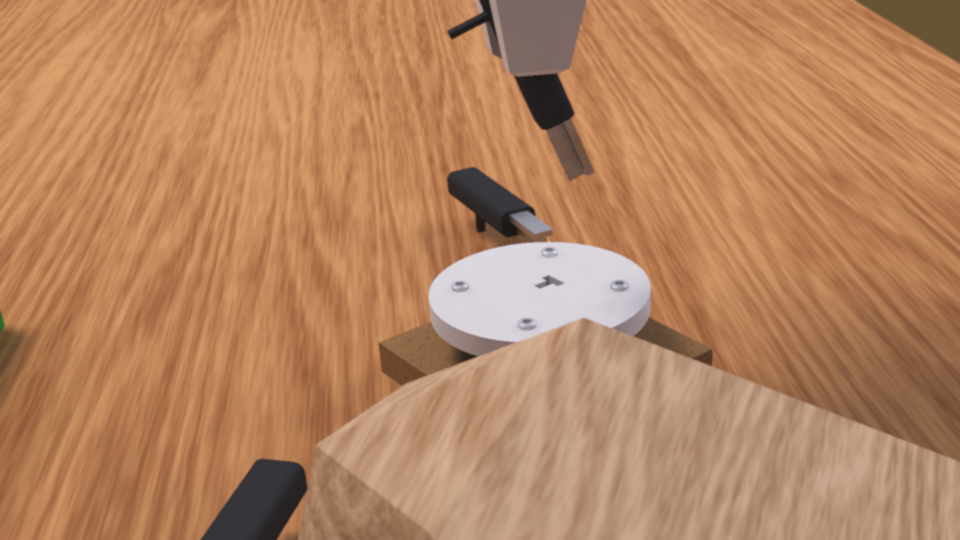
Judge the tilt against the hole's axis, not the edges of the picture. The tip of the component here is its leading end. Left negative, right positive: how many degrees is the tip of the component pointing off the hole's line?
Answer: 20°

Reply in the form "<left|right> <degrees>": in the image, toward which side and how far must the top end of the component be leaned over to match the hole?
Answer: right 20

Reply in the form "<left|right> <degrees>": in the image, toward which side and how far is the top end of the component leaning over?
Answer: left 20

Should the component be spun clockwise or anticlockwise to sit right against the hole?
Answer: anticlockwise

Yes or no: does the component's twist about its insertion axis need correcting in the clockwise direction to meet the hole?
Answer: No

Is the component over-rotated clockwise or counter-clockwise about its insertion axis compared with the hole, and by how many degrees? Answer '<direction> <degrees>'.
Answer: clockwise 25

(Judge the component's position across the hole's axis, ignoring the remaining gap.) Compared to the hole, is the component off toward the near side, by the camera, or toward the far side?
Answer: Toward the near side, 3 mm.

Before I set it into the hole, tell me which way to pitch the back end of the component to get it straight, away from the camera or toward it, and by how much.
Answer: Away from the camera by 6°

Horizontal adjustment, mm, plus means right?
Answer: -9 mm

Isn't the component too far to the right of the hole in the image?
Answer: Yes
